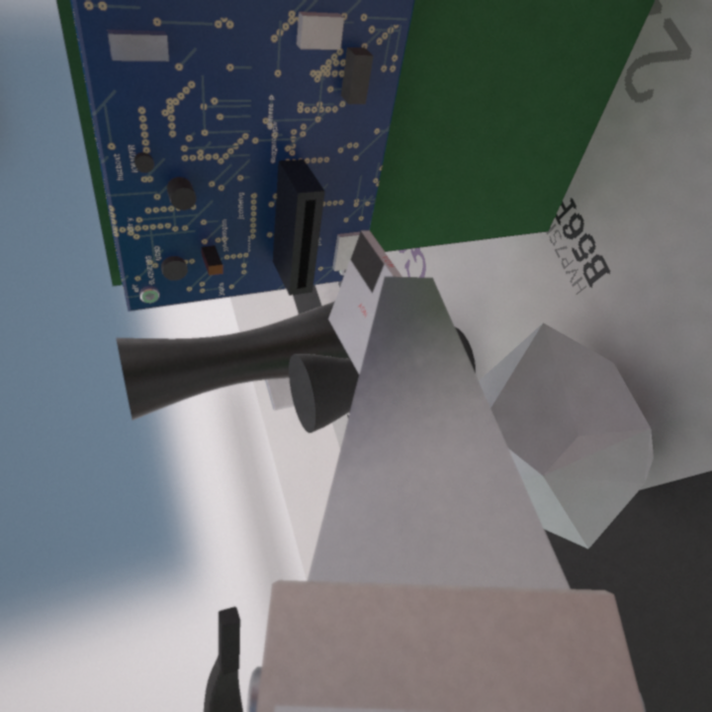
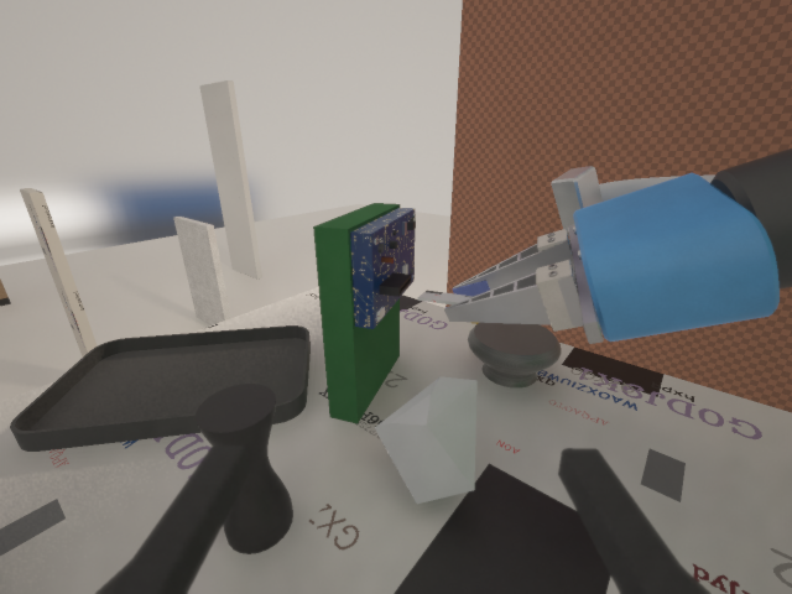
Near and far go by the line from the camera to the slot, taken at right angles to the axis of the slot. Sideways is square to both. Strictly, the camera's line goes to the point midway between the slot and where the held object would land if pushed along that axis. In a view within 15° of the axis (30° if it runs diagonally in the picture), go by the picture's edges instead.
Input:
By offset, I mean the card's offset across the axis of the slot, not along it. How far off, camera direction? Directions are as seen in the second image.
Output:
1.9 mm too far from the camera.
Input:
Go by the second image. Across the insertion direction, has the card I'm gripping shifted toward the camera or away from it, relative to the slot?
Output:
It has shifted away from the camera.
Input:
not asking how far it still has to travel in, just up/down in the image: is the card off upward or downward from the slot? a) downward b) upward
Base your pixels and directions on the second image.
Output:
a
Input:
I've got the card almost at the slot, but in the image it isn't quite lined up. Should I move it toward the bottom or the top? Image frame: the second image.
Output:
top
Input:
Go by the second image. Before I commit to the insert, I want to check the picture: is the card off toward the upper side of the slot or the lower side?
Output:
It's off toward the lower side in the picture.
